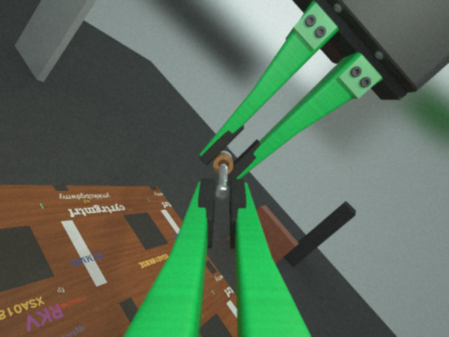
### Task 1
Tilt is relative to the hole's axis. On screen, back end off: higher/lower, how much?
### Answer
Lower, 20°
